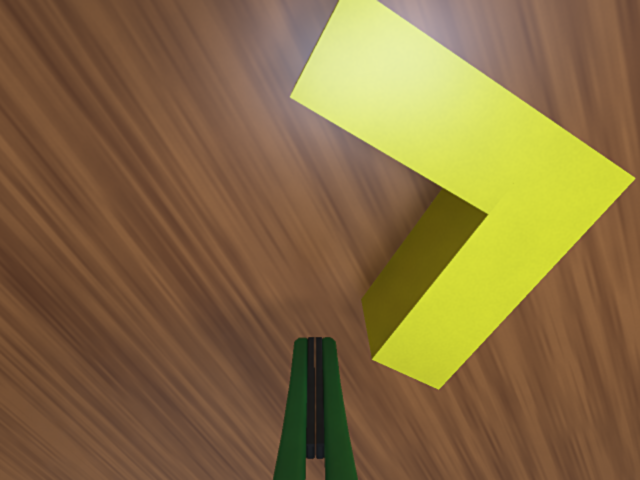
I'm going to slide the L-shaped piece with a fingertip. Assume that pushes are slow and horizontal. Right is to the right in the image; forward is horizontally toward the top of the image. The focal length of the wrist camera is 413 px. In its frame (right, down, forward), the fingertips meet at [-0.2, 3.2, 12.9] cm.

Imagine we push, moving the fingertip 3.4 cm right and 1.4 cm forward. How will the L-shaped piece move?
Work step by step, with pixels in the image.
The push goes from [315, 342] to [429, 303].
In the image, it goes mostly right.
The center of mass is at [448, 195]. Projected to the push's height, it's at [459, 208].
The push's line passes below the center of mass.
Pushing right, below the center of mass, turns it counterclockwise.
Answer: It slides, and turns counterclockwise by about 15° (seen from above).

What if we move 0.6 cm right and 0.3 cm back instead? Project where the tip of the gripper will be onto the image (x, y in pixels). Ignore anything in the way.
[335, 349]

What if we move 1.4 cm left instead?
[271, 342]

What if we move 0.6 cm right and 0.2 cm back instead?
[334, 347]
